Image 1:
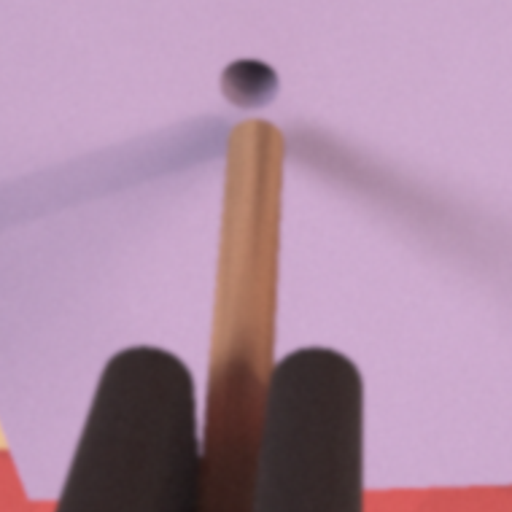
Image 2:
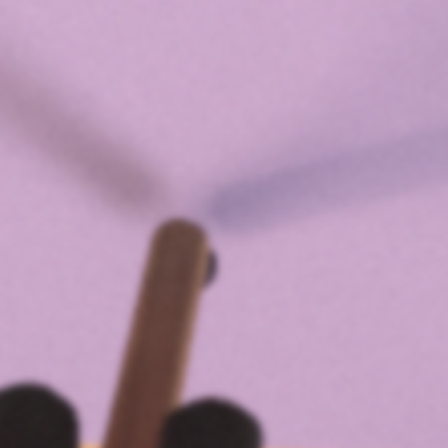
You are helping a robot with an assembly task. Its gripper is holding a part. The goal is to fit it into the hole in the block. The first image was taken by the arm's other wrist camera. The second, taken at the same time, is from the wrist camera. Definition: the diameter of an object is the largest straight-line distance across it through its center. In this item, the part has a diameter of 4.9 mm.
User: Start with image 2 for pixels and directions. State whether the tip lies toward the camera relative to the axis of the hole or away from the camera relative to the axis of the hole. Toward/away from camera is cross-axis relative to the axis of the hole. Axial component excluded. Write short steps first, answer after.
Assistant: Image 2: tip at (179, 245), hole at (187, 266)
Image 1: tip at (256, 141), hole at (249, 84)
Let g be the gap along the axis, d the offset away from image 2's camera, and s the offset to the right in image 2
s ≈ -0.9 mm
In image 2 it looks -1.4 mm out along the axis: 0.53 g + 0.84 d = -1.4
In image 1 it looks 4.7 mm out along the axis: 0.57 g - 0.82 d + 0.05 s = 4.7
Solving: g = 3.1 mm, d = -3.6 mm
Final answer: toward
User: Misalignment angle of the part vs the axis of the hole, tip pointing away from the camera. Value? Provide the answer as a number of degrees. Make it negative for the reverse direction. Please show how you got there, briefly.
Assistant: If it were straight, the part would be seen about 32° from end-on
It's seen about 30° from end-on
Its back end leans 32 - 30 = 2° toward the camera, so its tip points away from the camera
Final answer: 2
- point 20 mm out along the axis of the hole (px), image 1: (233, 237)
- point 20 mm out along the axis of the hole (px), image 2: (161, 419)
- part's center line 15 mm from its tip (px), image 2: (157, 352)
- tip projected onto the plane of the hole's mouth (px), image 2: (183, 225)
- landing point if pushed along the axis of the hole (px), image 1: (258, 119)
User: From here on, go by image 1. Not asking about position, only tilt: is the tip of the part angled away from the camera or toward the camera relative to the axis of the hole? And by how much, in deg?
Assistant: 1° toward
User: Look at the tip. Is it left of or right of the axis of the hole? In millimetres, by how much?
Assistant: 1.1 mm right
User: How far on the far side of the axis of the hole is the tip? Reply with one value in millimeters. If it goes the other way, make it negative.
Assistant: 3.6
